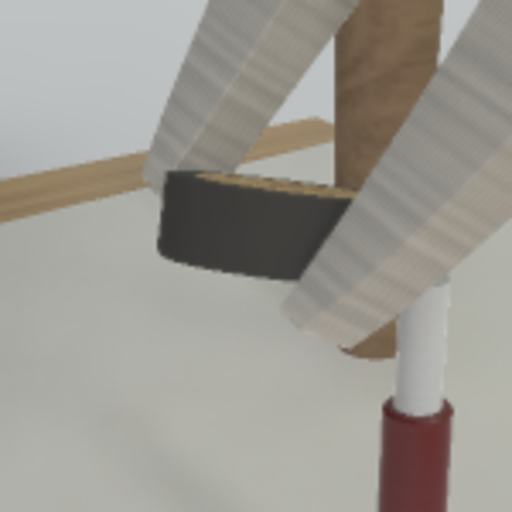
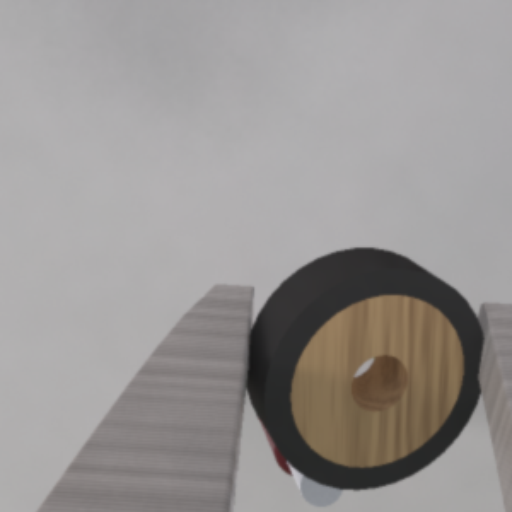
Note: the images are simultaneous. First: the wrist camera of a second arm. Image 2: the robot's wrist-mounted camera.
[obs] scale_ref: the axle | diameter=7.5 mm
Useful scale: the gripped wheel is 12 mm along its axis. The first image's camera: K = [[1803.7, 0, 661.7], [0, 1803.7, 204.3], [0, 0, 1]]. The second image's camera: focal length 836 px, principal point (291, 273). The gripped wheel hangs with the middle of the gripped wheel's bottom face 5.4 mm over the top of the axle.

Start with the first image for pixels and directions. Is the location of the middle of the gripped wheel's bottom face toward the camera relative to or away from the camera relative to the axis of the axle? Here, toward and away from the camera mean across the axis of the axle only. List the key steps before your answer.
The first image: leading end at (283, 268), axle at (425, 278)
The second image: leading end at (350, 352), axle at (322, 485)
Let g be the gap along the axis, d the offset away from the first image's camera, and s the offset to the right in the first image
s ≈ -20.9 mm
In the first image it looks 0.4 mm out along the axis: 0.92 g + 0.39 d + 0.02 s = 0.4
In the second image it looks -15.8 mm out along the axis: 0.35 g + 0.85 d + 0.4 s = -15.8
Solving: g = 5.6 mm, d = -11.0 mm
Final answer: Toward

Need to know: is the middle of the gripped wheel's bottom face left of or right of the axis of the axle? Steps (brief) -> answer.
Leading end at (283, 268), axle at (425, 278)
Gap along the axis ≈ 5.4 mm
Pushed straight on, it lands at (282, 302)
Its miss has a component of 141.7 px left
Scale that way ≈ 6.77 px/mm
Offset = 141.7 / 6.77 = 20.9 mm
Final answer: Left

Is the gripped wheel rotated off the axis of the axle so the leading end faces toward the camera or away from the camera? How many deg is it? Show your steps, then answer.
If it were straight, the gripped wheel would be seen about 67° from end-on
It's seen about 84° from end-on
Its rear end leans 84 - 67 = 17° away from the camera, so its leading end points toward the camera
Final answer: Toward, 17 deg

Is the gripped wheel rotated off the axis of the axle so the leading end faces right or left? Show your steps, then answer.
Leading end at (283, 268)
10 mm back along its center line: (292, 199)
If it were straight, that would be at (284, 203)
The difference has a component of 6.1 px right
At about 7.09 px/mm, that's 6.1 / 7.09 = 0.9 mm
Its rear end leans asin(0.9 / 10) = 5° that way, so its leading end points left
Final answer: Left
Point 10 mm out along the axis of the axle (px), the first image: (428, 217)
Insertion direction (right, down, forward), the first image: [-0.10, 0.94, 0.34]
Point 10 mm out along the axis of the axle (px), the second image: (333, 505)
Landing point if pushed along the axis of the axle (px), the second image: (343, 347)

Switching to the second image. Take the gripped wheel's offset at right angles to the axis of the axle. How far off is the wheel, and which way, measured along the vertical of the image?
23.4 mm toward the top

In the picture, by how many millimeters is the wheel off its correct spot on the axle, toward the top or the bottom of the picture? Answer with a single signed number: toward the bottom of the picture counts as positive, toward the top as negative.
-23.4 mm
